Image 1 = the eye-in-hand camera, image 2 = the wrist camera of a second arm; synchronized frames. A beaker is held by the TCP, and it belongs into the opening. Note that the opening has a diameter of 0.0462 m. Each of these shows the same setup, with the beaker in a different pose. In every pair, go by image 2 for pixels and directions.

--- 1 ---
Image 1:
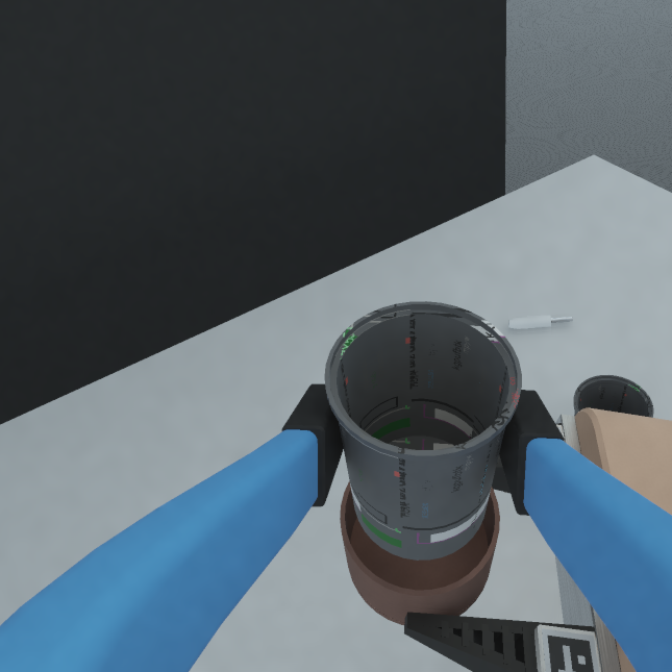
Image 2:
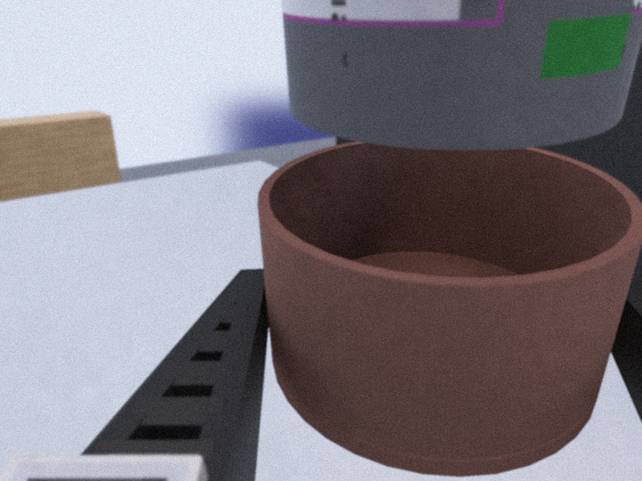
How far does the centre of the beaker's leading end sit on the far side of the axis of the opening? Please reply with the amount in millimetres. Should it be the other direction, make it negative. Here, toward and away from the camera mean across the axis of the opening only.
0.0
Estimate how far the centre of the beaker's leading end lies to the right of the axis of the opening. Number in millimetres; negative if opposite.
0.0
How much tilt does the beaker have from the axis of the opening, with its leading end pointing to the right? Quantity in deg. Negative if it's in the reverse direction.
0
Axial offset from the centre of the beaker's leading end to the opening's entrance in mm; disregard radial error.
11.7 mm

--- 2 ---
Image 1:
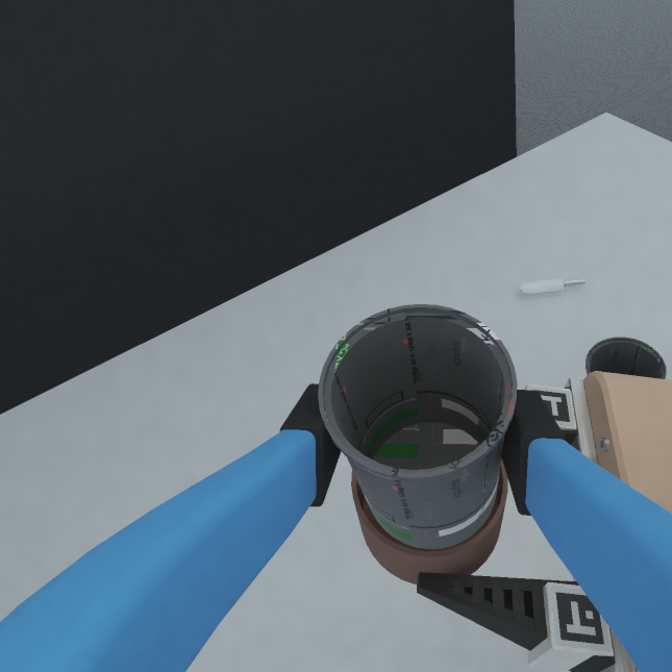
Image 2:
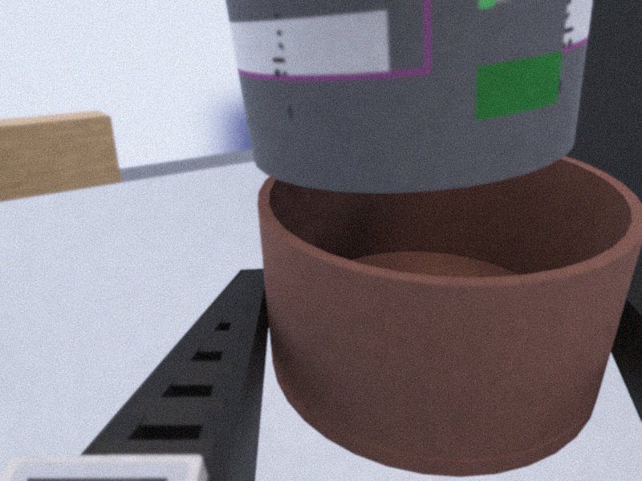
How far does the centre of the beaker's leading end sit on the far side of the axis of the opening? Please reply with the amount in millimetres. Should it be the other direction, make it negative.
-1.7
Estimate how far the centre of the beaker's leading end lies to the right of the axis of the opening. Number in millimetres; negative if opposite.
-4.7
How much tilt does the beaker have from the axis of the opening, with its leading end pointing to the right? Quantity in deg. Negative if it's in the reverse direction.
4
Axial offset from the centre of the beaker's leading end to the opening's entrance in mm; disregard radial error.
7.3 mm

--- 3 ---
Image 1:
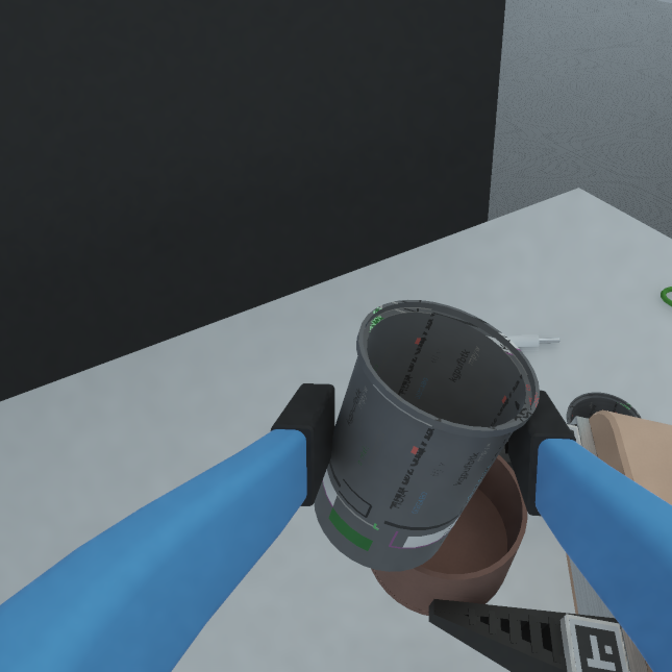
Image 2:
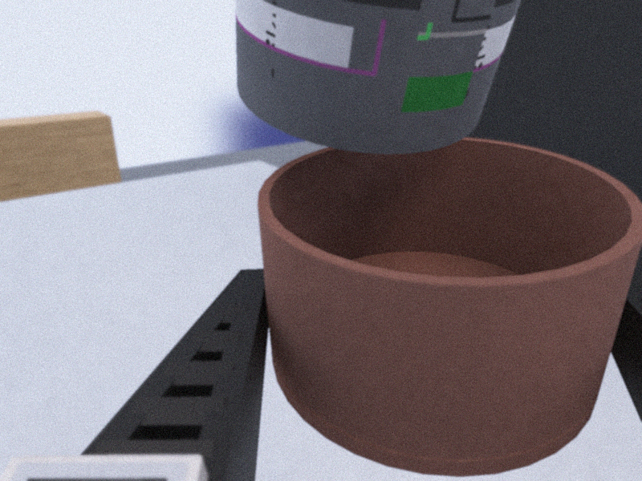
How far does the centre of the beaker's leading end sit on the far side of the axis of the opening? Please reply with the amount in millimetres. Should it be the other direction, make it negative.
18.9
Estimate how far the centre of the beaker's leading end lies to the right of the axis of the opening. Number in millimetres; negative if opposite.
-12.2
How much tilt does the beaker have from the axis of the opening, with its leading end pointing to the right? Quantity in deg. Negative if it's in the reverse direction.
-9
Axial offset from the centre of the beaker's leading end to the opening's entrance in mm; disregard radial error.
9.2 mm

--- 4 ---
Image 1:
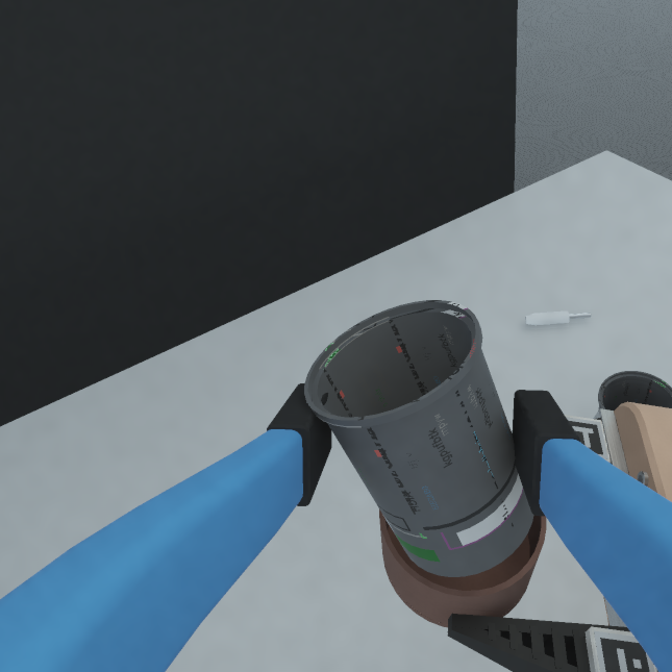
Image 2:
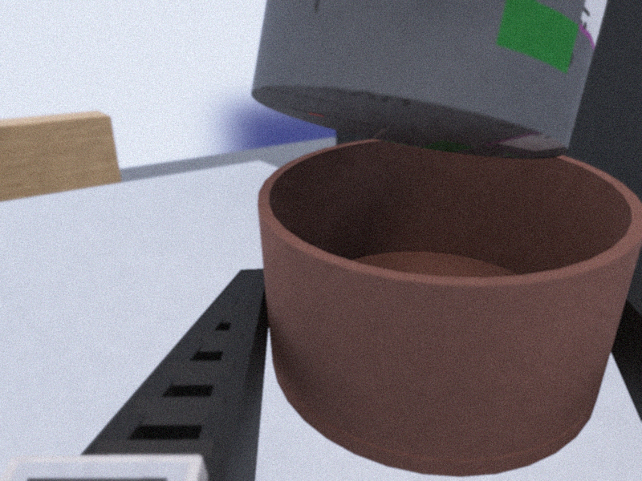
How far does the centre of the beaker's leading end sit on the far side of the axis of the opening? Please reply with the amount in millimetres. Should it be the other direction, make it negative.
-1.2
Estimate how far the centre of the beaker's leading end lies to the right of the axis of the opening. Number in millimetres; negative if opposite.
-5.2
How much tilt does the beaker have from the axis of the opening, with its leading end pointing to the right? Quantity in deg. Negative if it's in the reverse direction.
-9
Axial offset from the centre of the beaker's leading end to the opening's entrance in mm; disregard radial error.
8.6 mm

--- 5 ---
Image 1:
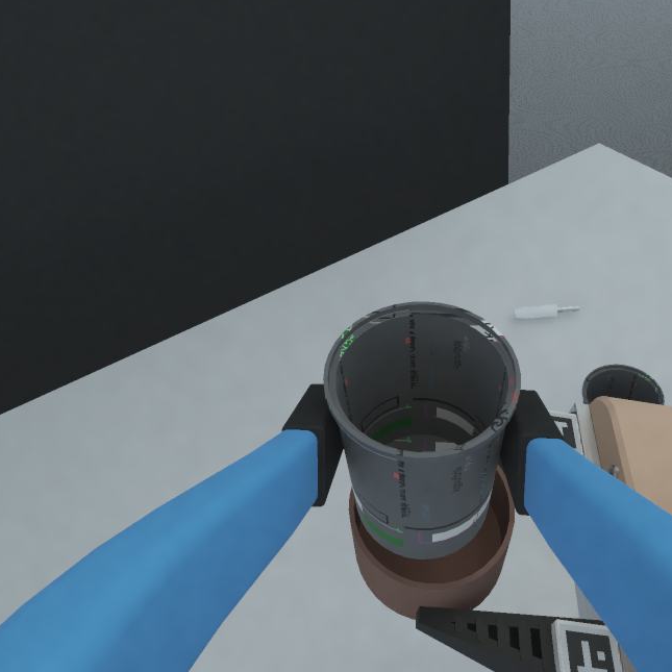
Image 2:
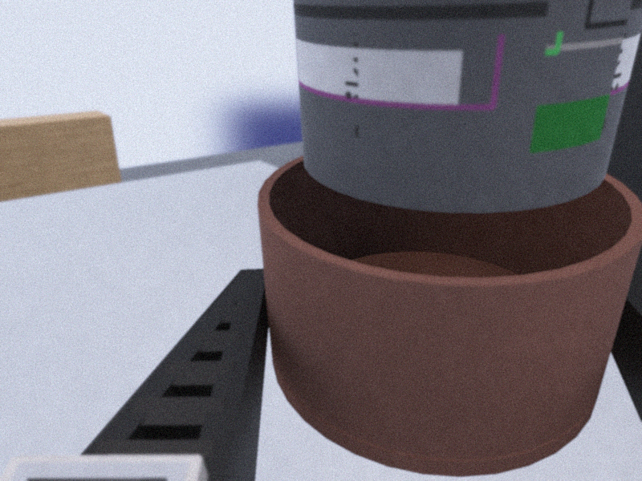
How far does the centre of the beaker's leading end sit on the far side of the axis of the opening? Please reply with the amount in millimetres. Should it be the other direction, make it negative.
3.1
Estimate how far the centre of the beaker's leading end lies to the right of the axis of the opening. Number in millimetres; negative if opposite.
0.6
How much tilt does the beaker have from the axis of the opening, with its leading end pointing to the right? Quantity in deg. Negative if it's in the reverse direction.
0
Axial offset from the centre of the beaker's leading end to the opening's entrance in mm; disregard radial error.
3.6 mm

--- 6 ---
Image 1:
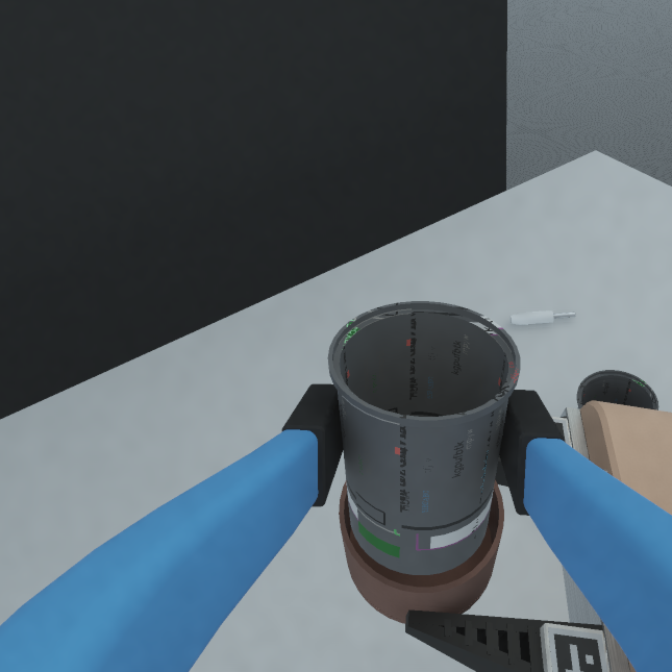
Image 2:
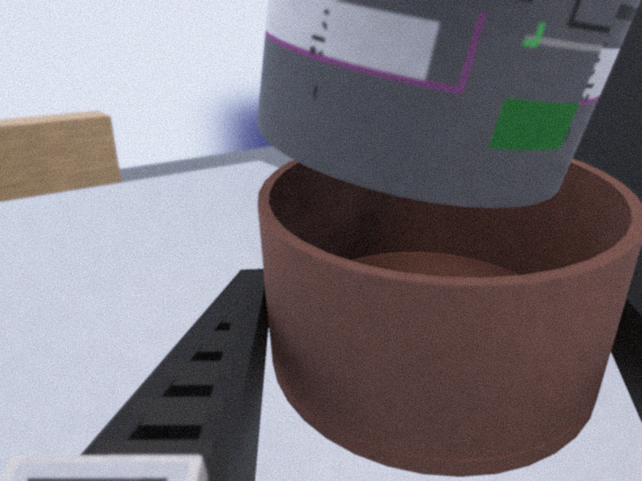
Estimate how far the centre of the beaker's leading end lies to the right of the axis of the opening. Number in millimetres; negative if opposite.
-4.7
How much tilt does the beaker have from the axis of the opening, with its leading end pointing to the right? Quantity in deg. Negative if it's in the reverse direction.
-11
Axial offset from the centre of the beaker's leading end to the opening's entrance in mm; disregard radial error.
6.3 mm
